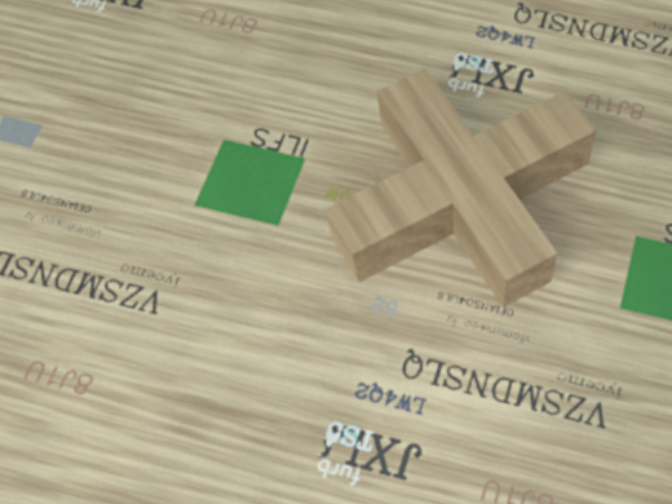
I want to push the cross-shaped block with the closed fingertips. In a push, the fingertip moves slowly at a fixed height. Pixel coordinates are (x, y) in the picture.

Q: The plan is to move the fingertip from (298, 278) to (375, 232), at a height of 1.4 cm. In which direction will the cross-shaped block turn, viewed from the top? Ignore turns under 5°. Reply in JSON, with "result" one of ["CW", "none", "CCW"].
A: {"result": "none"}
